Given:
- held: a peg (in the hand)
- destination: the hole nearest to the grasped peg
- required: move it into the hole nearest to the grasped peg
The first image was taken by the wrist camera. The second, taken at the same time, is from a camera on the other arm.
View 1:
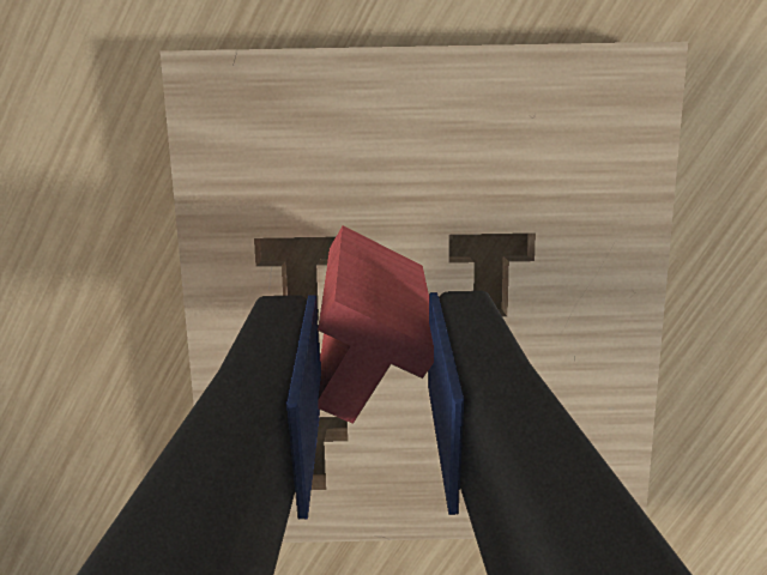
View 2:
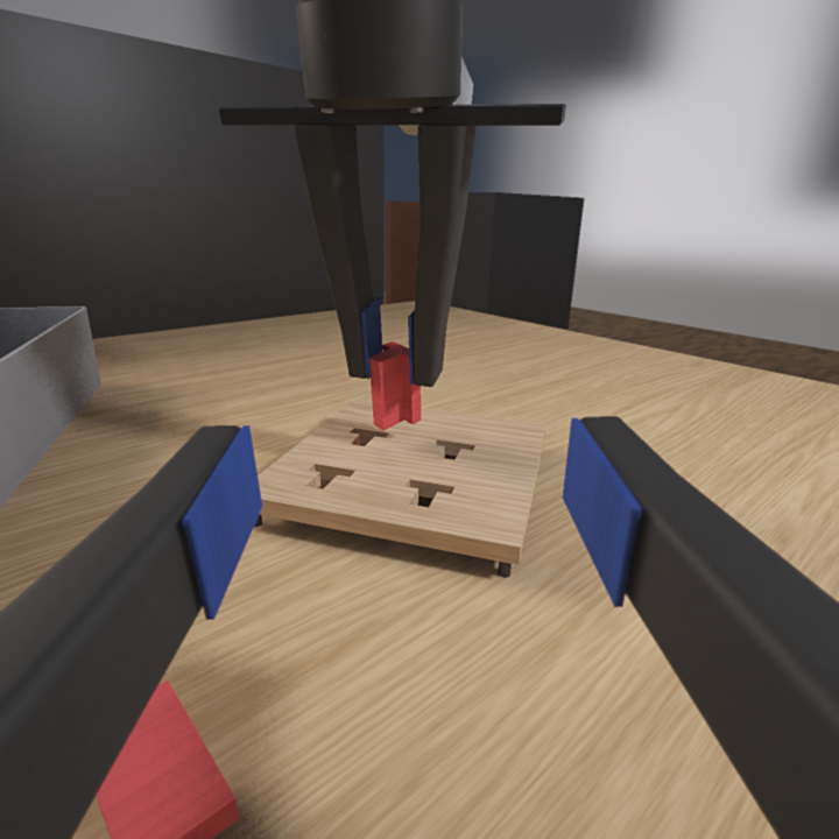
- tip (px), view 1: [361, 282]
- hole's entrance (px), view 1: [299, 279]
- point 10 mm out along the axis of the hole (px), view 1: [294, 289]
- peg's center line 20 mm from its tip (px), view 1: [361, 323]
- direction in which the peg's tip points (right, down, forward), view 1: [-0.03, -0.42, 0.91]
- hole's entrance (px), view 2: [364, 437]
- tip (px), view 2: [393, 420]
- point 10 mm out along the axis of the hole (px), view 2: [364, 420]
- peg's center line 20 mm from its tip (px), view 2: [392, 386]
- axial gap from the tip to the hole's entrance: 12 mm
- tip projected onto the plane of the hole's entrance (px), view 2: [393, 440]
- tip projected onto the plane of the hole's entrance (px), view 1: [362, 271]
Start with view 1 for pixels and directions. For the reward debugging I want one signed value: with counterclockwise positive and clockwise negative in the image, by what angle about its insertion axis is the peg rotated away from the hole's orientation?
-30°
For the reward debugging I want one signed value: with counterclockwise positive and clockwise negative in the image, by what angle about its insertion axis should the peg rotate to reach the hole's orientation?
30°
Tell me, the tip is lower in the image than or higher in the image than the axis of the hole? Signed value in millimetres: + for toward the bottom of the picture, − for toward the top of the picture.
-2
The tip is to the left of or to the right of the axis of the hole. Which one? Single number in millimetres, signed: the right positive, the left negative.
16
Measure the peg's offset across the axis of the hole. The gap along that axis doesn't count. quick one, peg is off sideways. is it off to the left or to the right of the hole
to the right
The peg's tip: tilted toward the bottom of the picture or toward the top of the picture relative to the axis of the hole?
up
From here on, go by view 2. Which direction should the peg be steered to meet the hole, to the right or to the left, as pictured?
It should be steered to the left.
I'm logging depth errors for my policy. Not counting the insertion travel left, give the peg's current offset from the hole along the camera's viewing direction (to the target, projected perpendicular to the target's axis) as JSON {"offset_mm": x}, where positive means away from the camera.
{"offset_mm": -4}
